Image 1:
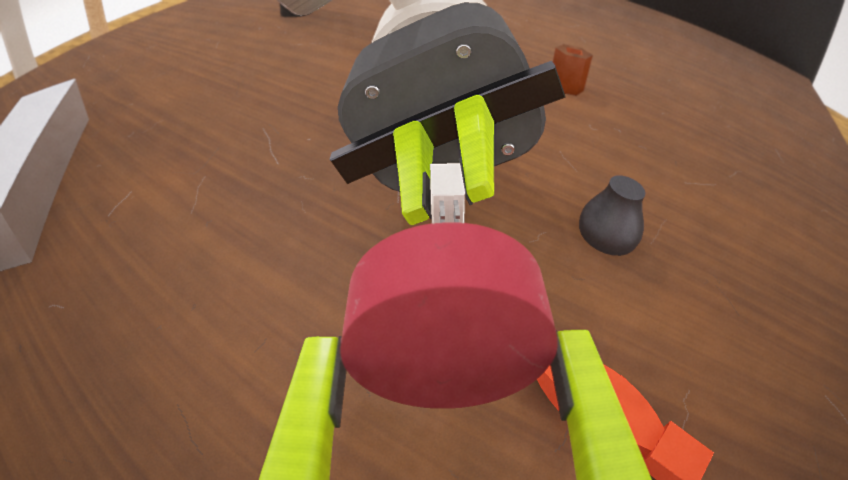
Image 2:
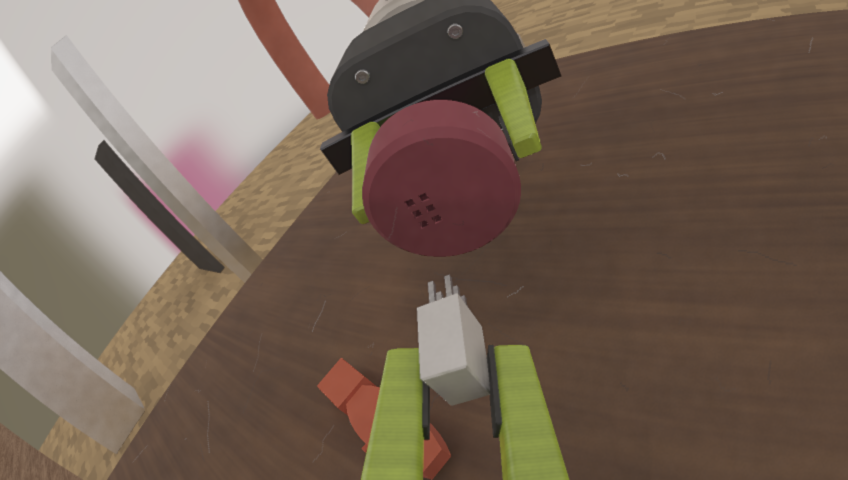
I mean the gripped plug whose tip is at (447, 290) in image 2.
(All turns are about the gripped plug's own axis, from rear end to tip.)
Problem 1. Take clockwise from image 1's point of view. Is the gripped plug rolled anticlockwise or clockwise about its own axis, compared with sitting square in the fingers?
clockwise

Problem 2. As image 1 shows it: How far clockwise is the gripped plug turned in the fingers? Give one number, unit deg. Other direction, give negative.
25

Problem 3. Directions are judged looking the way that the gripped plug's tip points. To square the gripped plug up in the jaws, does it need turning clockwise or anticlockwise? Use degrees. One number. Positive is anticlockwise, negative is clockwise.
-25

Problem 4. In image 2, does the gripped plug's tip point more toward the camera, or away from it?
away

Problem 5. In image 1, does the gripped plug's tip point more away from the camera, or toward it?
toward

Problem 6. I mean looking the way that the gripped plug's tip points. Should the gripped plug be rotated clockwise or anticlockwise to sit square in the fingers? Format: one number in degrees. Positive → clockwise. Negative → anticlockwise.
25
